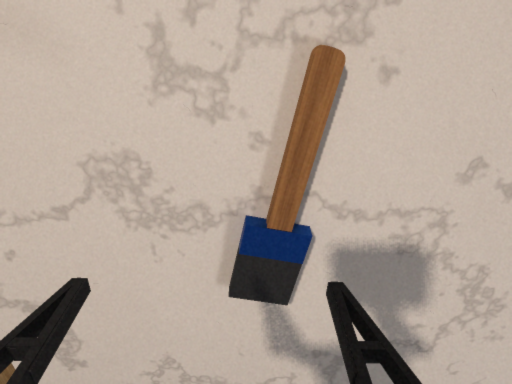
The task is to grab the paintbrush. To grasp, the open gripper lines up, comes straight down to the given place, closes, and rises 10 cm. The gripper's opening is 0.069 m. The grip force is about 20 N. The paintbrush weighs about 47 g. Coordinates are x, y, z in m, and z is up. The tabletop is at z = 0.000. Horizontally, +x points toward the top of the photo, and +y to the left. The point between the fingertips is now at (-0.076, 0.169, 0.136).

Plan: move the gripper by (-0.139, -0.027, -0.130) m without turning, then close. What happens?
It slips out as the fingers close.
